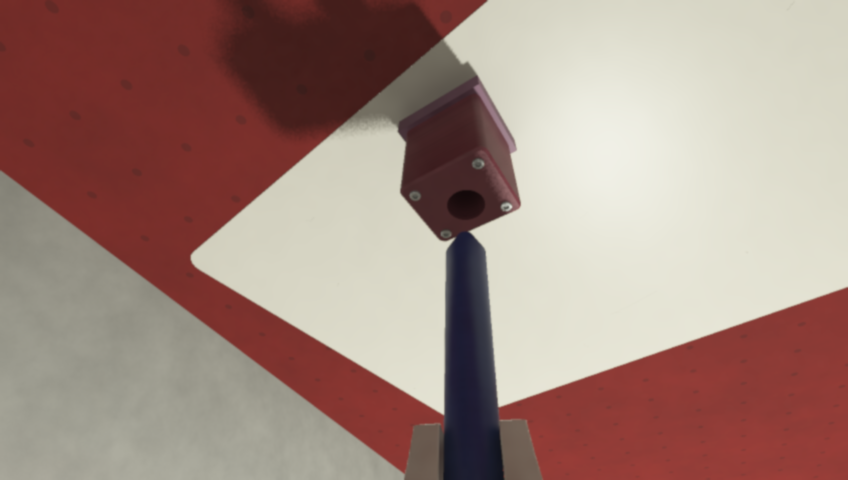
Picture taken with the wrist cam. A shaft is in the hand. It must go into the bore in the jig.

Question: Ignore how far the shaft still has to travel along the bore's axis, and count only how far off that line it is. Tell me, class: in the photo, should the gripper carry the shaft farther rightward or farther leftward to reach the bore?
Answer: It should carry it farther rightward.
